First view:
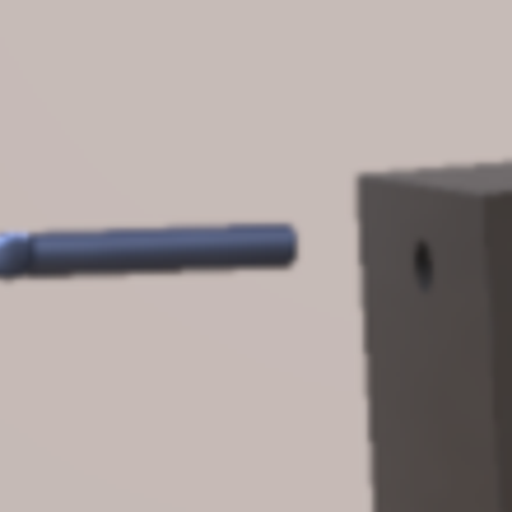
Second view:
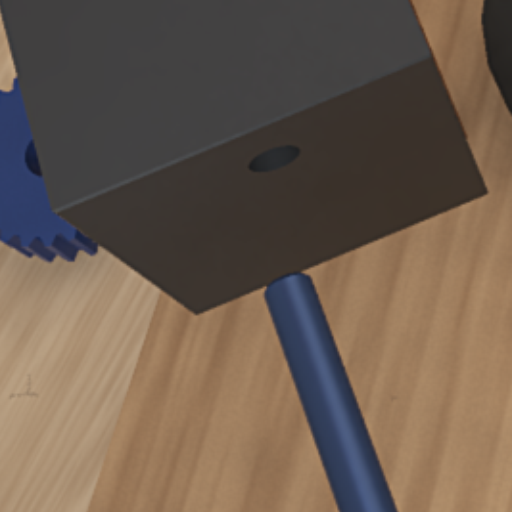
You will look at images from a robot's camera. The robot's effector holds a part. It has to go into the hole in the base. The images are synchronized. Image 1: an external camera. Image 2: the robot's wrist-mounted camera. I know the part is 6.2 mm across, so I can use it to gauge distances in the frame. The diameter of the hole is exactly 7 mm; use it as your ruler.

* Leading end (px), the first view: (292, 245)
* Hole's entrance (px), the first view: (423, 266)
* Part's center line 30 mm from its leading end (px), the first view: (75, 254)
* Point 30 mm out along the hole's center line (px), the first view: (209, 285)
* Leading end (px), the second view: (285, 282)
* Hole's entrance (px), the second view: (274, 159)
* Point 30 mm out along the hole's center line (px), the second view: (350, 377)
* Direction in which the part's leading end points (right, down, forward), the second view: [-0.36, -0.79, 0.50]
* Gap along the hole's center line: 1.73 cm
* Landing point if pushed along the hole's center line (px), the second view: (244, 158)
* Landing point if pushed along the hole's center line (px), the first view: (414, 234)
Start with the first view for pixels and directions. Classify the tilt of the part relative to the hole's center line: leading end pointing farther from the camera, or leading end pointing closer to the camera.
Farther
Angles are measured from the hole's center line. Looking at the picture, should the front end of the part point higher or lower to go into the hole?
higher
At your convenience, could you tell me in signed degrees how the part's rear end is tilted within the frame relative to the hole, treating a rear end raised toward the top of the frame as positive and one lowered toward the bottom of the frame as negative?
+3°
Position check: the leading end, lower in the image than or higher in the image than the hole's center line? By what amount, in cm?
Higher, 0.43 cm
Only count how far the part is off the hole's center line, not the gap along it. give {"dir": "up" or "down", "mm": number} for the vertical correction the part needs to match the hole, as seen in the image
{"dir": "down", "mm": 4.3}
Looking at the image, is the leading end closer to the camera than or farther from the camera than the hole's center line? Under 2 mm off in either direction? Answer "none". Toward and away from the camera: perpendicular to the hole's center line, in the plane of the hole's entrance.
Farther
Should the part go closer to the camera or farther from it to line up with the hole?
Closer
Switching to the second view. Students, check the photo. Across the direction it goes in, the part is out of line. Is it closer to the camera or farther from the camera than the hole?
Closer
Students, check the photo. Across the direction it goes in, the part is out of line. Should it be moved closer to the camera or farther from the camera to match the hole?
Farther
